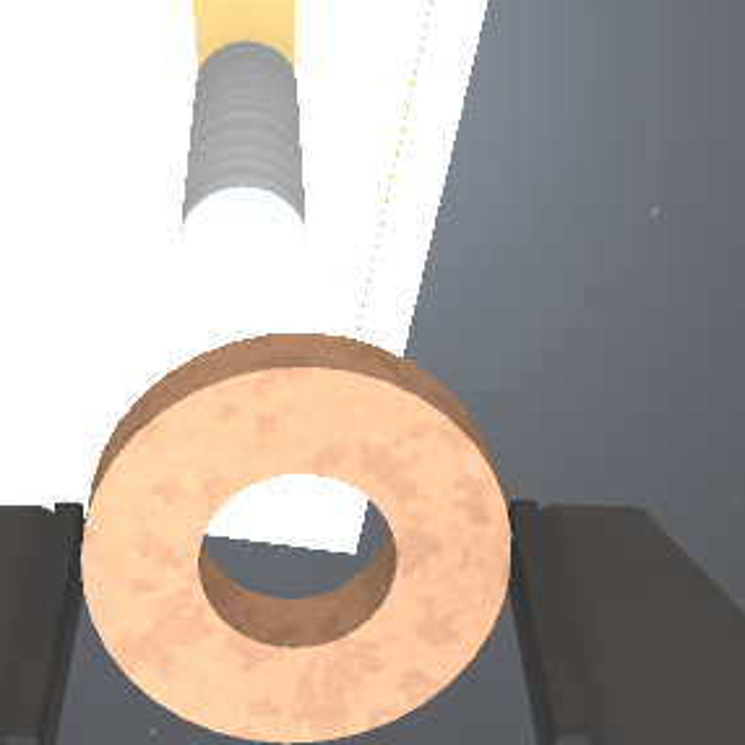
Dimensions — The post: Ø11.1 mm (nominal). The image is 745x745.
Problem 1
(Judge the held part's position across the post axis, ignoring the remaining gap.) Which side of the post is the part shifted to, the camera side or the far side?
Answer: The camera side, 2.5 mm.
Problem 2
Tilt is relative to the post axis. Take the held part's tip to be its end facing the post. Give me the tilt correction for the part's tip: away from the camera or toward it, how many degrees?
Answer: Toward the camera, 6°
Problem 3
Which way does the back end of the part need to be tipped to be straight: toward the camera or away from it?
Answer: The back end needs to be tipped away from the camera.
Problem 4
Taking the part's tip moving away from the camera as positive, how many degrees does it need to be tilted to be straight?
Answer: -6°
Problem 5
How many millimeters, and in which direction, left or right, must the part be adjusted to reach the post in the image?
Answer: 3.5 mm, left
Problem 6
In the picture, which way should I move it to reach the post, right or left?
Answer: left
